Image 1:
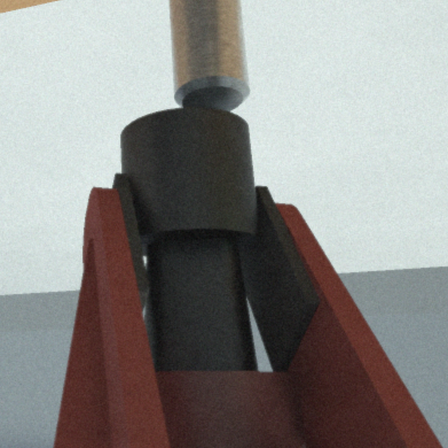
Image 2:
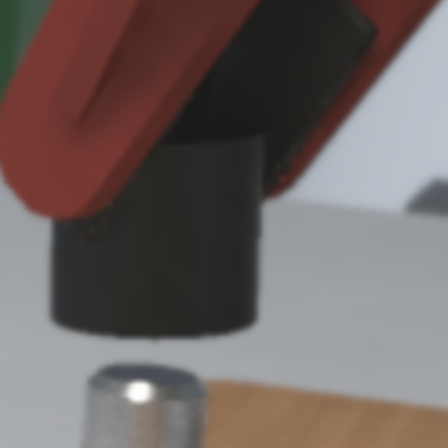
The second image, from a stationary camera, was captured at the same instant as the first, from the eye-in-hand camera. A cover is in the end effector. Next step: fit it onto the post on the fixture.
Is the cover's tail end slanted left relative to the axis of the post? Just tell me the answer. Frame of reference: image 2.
yes
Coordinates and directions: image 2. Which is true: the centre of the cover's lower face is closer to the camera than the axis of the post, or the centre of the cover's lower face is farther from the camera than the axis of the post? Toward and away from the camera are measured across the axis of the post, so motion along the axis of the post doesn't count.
farther
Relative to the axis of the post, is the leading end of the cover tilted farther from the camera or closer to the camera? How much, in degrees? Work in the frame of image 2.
closer, 1°
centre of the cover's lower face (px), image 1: (183, 132)
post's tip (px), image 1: (212, 101)
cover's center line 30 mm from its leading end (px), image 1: (200, 380)
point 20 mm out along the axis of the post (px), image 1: (224, 255)
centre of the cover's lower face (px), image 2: (153, 321)
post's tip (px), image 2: (149, 374)
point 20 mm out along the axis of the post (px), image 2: (174, 110)
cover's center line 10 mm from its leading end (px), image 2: (156, 191)
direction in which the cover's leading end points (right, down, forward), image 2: [0.00, 0.95, 0.31]
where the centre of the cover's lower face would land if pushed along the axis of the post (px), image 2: (149, 362)
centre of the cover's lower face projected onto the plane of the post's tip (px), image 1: (182, 109)
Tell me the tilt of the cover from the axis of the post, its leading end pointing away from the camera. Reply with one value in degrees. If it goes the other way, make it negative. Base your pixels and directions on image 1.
-4
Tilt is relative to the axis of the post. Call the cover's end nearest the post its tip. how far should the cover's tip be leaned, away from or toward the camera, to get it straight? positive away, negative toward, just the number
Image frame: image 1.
+4°
